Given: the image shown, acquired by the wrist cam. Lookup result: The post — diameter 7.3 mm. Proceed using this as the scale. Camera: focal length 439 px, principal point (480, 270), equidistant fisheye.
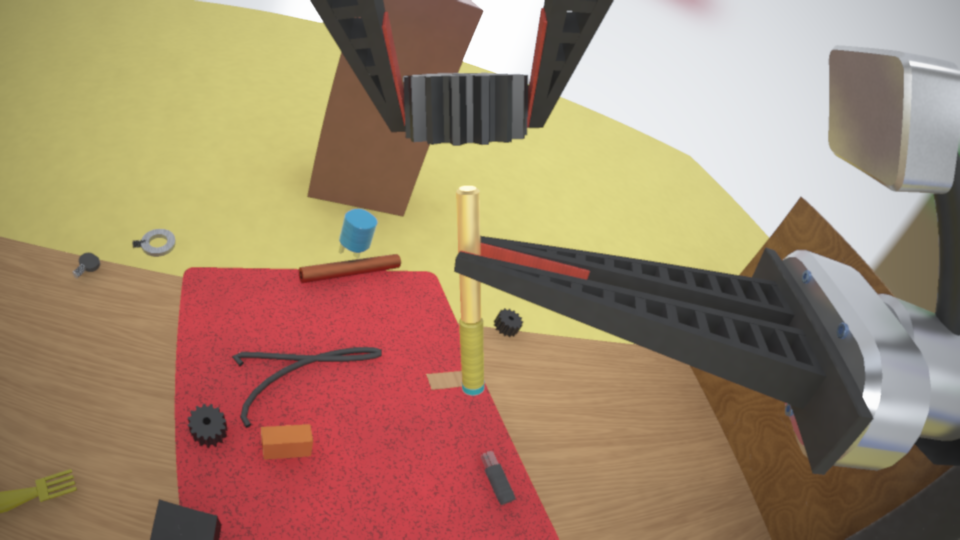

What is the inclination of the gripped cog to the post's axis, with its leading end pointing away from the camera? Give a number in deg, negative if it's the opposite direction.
-1
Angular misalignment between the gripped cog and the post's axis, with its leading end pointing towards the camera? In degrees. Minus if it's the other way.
1
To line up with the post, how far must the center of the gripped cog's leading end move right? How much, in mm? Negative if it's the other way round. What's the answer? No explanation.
0.0
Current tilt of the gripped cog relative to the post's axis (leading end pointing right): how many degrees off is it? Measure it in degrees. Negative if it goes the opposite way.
-1
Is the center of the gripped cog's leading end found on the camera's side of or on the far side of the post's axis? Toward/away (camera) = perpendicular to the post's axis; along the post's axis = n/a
camera's side
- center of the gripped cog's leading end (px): (466, 134)
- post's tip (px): (467, 188)
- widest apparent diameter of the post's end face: 17 px
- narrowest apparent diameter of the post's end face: 5 px
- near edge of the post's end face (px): (467, 190)
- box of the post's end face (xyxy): [459, 185, 476, 190]
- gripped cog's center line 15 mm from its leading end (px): (465, 82)
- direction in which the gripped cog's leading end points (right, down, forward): [0.00, 0.89, 0.45]
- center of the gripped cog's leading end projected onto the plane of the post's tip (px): (467, 192)
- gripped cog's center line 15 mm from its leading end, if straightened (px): (465, 82)
